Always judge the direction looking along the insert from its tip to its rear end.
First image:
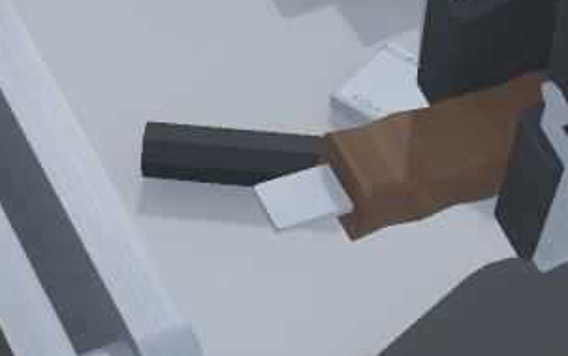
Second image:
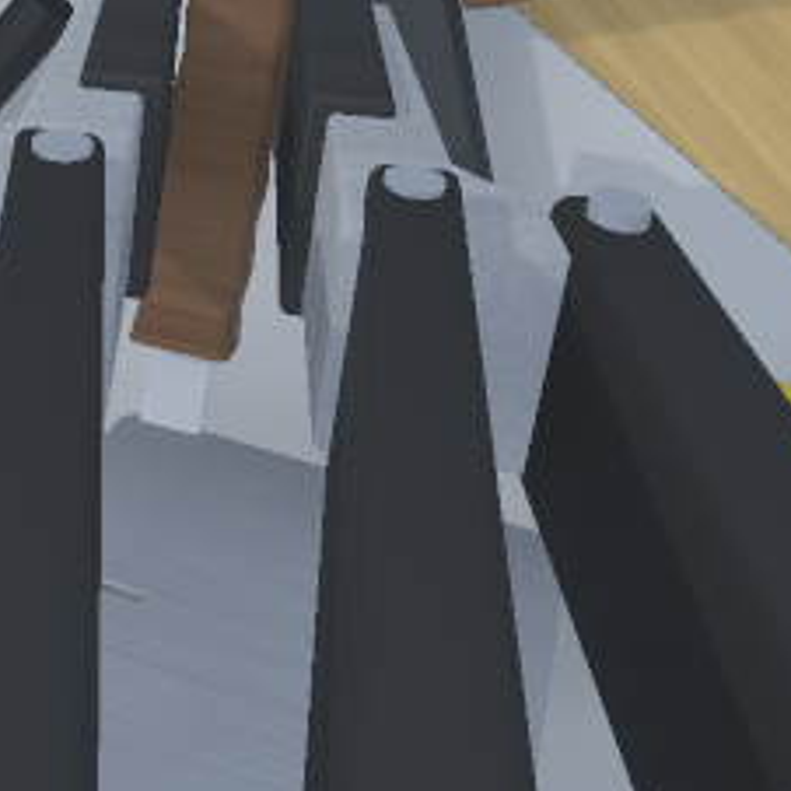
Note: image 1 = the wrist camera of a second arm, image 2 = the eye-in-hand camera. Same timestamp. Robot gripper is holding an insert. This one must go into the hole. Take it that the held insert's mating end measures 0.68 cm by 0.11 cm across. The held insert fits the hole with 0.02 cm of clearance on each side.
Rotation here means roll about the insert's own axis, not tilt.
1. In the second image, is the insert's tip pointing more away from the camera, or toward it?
Away

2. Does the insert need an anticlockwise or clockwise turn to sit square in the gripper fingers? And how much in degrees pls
Clockwise, 12 degrees
